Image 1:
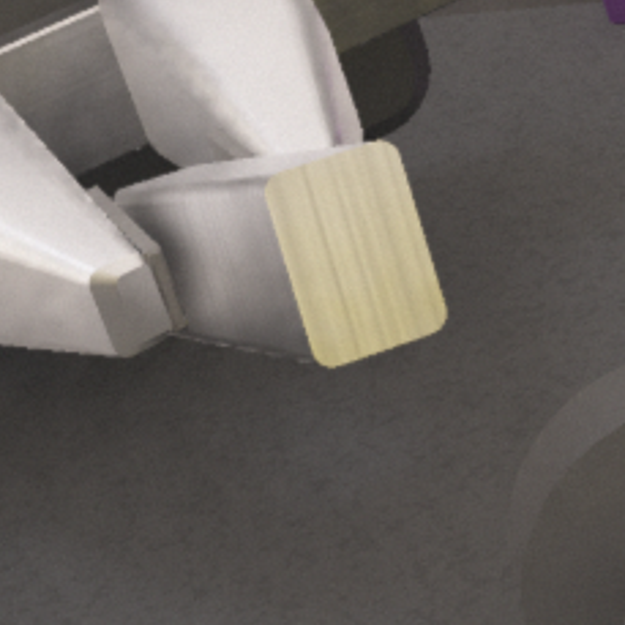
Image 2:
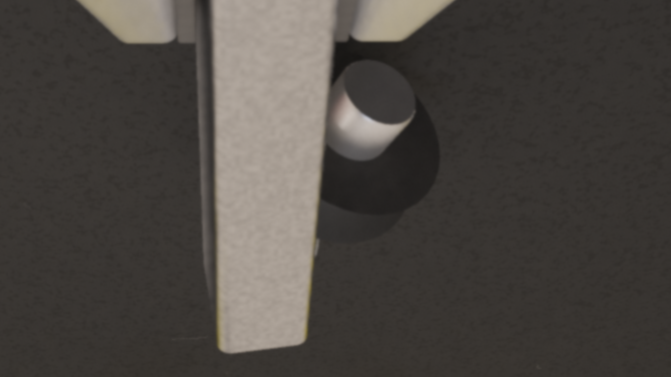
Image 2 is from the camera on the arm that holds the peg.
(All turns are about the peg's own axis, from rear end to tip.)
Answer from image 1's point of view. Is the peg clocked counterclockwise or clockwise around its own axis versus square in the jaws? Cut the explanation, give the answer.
Clockwise

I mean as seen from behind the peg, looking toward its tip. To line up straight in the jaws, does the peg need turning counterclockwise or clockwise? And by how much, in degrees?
Clockwise, 8 deg

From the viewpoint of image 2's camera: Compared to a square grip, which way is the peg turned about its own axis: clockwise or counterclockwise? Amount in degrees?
Counterclockwise, 8 deg

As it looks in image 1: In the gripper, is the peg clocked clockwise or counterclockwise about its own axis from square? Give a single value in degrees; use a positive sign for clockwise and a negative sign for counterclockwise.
8
